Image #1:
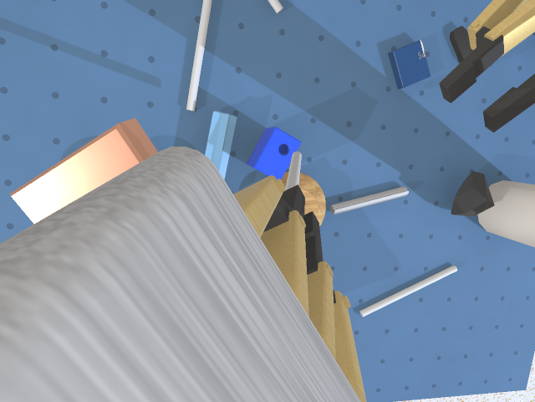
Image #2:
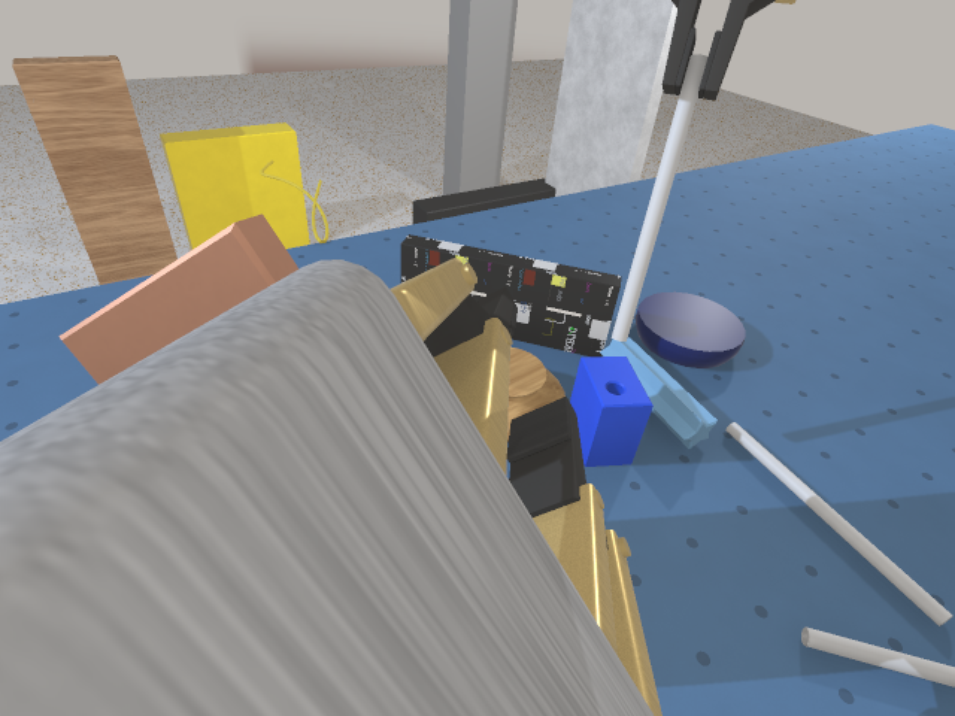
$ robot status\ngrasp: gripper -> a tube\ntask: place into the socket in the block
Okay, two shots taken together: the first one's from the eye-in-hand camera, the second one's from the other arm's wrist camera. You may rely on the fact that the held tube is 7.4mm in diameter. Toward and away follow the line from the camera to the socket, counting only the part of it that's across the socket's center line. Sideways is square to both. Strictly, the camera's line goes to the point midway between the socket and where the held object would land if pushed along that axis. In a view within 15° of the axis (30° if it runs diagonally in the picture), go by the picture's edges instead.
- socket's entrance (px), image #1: [284, 149]
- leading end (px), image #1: [296, 155]
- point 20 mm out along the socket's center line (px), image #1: [290, 150]
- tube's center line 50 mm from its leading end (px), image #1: [293, 175]
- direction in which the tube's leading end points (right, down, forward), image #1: [0.12, -0.37, 0.92]
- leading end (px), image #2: [618, 339]
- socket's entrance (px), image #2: [615, 387]
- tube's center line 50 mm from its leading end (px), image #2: [648, 237]
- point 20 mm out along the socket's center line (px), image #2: [624, 358]
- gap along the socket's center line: 30 mm
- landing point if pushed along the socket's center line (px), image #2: [605, 385]
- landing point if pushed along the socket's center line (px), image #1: [287, 154]
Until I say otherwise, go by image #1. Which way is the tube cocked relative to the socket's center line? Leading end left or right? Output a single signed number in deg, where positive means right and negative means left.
18
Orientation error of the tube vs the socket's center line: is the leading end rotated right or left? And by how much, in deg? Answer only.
right, 18°
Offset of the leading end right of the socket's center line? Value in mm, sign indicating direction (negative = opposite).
3
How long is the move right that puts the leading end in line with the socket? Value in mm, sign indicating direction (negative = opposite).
-3
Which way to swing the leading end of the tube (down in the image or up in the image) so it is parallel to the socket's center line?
down
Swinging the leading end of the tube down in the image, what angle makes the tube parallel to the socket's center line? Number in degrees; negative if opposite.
12
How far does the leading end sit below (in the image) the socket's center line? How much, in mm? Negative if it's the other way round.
4
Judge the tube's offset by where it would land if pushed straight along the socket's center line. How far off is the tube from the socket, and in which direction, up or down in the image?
4 mm down
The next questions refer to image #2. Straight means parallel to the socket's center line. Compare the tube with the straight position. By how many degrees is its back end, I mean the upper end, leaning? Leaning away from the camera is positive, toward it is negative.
+22°
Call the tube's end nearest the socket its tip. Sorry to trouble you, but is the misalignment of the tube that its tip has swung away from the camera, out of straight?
No
